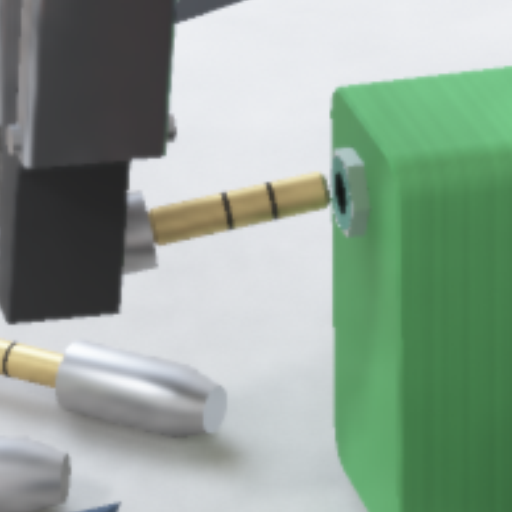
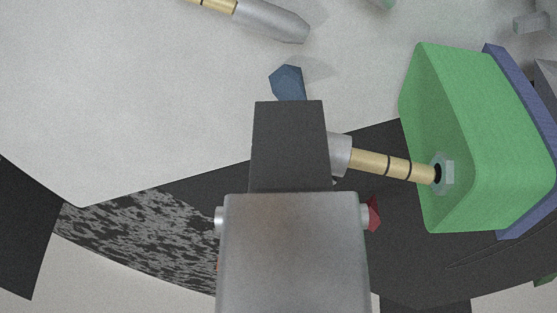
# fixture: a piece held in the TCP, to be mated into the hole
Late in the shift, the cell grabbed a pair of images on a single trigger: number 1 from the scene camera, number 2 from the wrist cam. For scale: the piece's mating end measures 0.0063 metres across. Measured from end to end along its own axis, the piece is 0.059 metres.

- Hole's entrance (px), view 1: [340, 193]
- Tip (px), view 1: [327, 188]
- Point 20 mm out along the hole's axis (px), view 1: [222, 208]
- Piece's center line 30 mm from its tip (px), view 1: [149, 228]
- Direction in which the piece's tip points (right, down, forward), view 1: [0.97, -0.21, 0.13]
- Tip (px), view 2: [432, 175]
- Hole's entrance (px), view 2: [437, 173]
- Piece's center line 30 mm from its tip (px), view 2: [346, 156]
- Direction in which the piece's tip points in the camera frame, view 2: [0.98, 0.21, -0.06]
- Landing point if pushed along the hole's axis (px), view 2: [438, 176]
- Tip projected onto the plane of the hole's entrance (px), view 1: [340, 187]

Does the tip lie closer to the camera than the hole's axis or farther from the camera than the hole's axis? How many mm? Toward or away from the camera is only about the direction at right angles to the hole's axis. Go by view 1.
Closer, 0.4 mm

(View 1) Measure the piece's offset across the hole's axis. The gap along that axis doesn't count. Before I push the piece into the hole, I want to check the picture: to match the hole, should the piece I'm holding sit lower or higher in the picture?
lower

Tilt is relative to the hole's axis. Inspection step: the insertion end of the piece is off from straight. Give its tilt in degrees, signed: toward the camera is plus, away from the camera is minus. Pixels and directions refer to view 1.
8°

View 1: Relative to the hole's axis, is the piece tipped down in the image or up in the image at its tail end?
Down

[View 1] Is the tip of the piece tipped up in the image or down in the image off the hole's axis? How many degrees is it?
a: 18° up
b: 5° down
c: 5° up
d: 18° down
c

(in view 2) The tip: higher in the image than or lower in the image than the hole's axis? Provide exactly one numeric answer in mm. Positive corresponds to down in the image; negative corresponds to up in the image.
0.9
